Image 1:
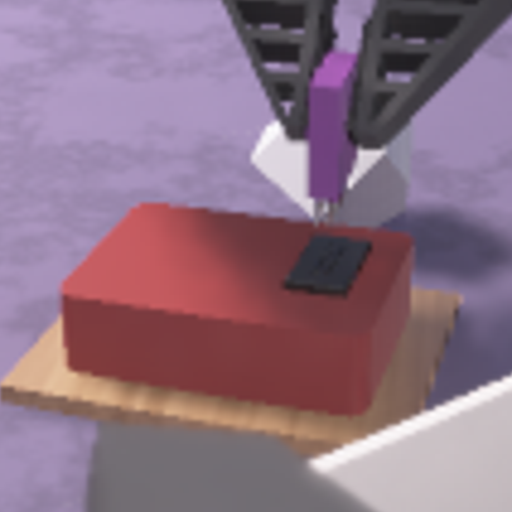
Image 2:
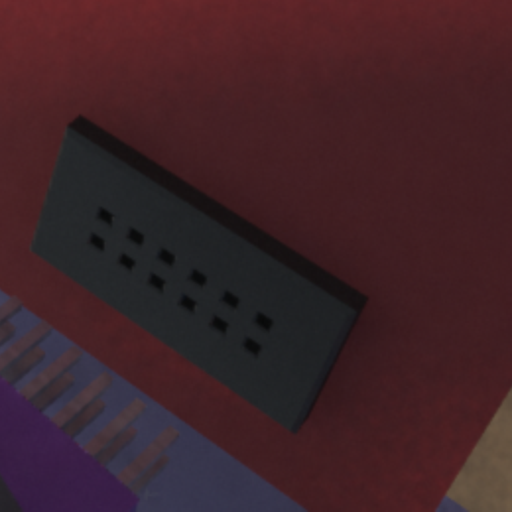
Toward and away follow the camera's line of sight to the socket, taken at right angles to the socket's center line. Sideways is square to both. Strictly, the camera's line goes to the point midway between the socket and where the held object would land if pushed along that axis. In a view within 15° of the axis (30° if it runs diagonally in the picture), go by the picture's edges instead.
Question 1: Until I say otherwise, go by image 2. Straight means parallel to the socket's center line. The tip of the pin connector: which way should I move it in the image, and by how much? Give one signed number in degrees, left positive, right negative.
5°
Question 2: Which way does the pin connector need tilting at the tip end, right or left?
Left
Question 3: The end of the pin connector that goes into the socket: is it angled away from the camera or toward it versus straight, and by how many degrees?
Toward the camera, 4°
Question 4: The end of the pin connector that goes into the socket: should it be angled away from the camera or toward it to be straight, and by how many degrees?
Away from the camera, 4°
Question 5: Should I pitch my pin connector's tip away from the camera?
Yes.
